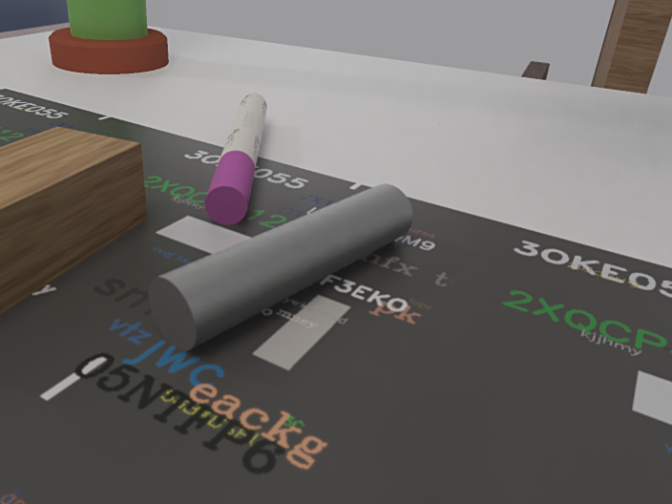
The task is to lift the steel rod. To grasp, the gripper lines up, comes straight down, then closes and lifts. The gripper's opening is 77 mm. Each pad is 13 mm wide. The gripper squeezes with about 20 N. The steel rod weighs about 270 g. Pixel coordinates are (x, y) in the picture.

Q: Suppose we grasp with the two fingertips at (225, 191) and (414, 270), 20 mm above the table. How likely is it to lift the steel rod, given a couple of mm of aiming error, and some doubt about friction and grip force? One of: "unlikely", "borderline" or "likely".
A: unlikely
